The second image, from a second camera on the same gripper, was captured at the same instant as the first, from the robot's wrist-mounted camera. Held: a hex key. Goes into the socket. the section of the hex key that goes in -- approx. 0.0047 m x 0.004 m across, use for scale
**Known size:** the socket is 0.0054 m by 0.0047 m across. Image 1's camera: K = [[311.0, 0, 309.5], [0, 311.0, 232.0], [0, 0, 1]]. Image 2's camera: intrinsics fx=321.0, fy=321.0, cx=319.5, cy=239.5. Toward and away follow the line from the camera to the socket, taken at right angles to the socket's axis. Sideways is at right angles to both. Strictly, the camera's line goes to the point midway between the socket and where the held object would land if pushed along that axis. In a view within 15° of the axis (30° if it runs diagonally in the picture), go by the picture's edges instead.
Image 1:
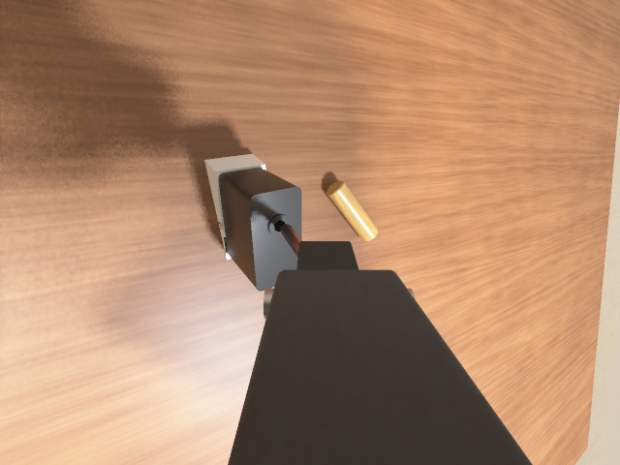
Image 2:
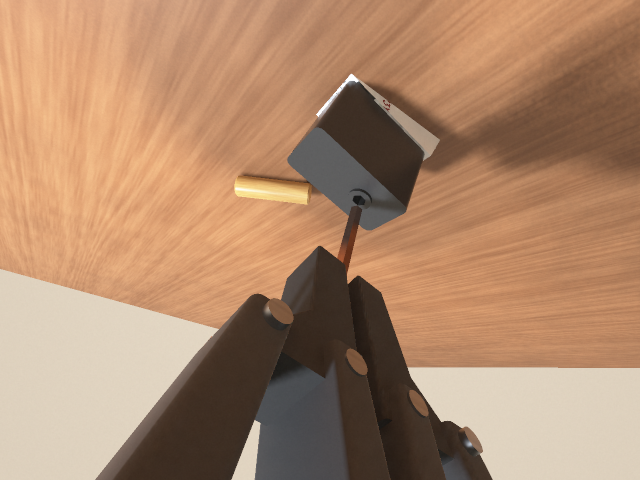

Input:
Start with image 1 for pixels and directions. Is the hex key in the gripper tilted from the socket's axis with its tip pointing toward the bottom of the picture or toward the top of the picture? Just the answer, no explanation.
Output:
up

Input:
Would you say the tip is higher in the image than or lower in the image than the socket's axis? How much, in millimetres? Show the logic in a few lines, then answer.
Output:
Tip at (285, 228), socket at (279, 226)
Gap along the axis ≈ 4.5 mm
Pushed straight in, it lands at (279, 224)
Its miss has a component of 1.5 px toward the top of the picture
Scale that way ≈ 2.49 px/mm
Offset = 1.5 / 2.49 = 0.6 mm
So: 0.6 mm higher

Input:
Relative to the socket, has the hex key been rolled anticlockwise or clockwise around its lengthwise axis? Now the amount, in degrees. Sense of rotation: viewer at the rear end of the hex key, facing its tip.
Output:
0 deg

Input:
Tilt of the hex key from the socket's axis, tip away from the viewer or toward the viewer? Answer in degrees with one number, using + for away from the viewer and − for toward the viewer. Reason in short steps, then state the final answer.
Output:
If it were straight, the hex key would be seen about 38° from end-on
It's seen about 29° from end-on
Its rear end leans 38 - 29 = 9° toward the viewer, so its tip points away from the viewer
So: 9

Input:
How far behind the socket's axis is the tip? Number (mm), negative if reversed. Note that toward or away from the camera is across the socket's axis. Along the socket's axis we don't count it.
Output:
-0.4
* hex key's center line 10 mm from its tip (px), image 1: (293, 239)
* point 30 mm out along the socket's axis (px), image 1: (323, 259)
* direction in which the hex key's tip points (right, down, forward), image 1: [-0.35, -0.41, 0.84]
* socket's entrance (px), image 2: (358, 200)
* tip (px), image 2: (356, 210)
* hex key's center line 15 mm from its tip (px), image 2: (349, 236)
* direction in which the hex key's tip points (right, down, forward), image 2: [0.23, -0.65, 0.72]
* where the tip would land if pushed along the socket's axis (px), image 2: (360, 201)
